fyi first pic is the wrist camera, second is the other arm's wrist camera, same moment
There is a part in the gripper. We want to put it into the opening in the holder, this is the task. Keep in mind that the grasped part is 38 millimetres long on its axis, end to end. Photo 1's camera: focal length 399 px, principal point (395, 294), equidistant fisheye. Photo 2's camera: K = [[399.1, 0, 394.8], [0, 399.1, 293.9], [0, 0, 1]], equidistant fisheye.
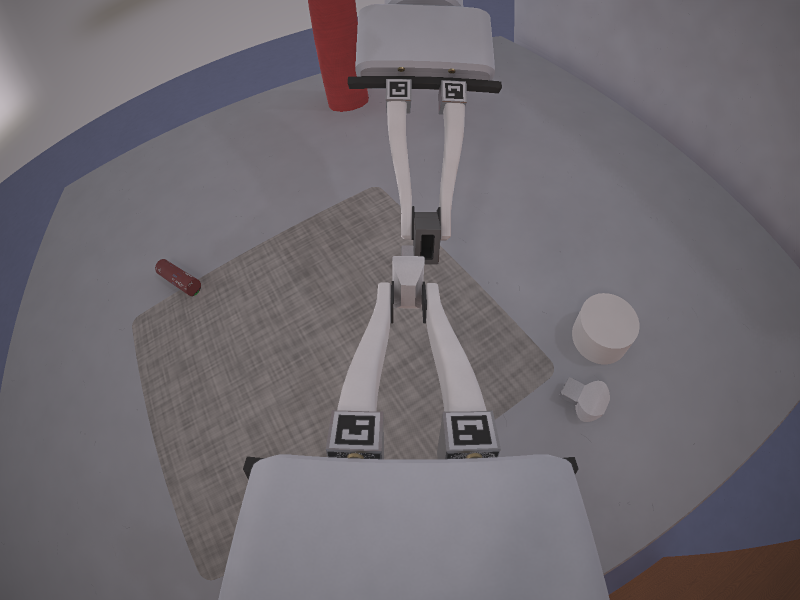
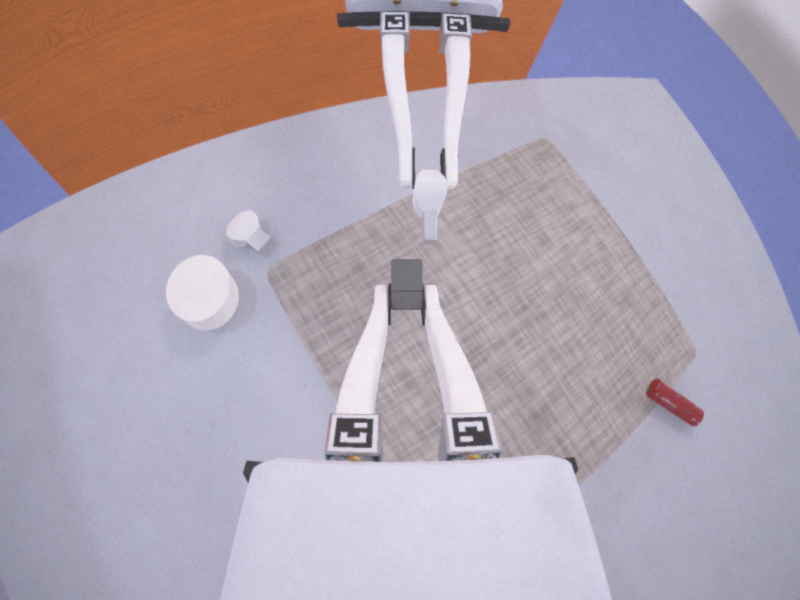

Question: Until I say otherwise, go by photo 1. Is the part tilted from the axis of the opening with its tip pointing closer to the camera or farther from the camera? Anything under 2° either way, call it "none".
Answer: none
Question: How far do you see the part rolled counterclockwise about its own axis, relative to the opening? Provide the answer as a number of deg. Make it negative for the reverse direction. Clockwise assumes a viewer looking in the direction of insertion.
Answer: 0
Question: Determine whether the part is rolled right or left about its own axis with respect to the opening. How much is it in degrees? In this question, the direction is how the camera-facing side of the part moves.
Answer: 0°
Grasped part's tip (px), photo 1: (407, 256)
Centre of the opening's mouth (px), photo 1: (427, 247)
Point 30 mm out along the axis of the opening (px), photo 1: (430, 274)
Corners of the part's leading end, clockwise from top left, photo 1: (401, 245), (412, 245), (412, 267), (401, 267)
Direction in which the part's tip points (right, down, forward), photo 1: [0.01, -0.60, 0.80]
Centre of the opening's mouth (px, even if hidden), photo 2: (405, 261)
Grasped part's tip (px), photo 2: (429, 242)
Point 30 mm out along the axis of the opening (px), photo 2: (405, 206)
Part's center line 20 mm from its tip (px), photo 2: (429, 205)
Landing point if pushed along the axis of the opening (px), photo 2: (429, 262)
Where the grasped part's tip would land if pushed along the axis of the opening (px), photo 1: (406, 247)
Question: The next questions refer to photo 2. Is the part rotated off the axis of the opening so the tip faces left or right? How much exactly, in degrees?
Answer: 0°
